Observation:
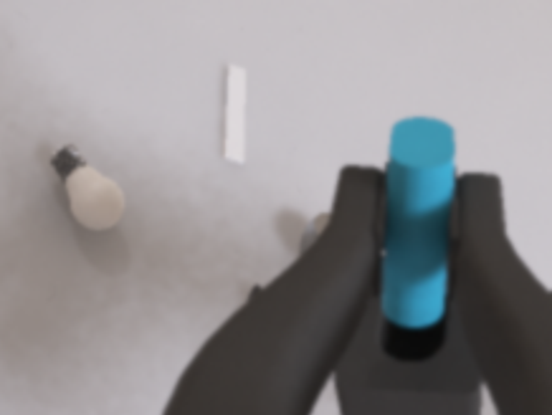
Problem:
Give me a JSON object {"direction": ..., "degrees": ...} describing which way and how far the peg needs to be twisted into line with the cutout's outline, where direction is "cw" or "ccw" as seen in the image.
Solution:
{"direction": "cw", "degrees": 4}
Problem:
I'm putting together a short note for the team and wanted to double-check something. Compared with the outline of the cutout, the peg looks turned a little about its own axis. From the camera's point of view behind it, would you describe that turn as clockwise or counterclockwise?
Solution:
Counterclockwise
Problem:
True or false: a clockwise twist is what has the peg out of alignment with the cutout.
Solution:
False
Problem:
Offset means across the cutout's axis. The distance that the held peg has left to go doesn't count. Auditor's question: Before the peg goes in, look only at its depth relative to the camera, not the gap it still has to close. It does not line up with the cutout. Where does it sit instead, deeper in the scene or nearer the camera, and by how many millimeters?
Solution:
Deeper in the scene, 2.0 mm
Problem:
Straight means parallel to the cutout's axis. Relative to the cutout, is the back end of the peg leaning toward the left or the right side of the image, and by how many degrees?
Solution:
Toward the right side, 6 degrees
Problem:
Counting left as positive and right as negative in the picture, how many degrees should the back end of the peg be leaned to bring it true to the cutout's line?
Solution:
6°
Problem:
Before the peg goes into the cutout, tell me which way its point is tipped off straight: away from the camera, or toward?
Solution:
Toward
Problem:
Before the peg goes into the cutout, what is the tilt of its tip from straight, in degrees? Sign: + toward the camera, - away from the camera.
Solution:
+10°
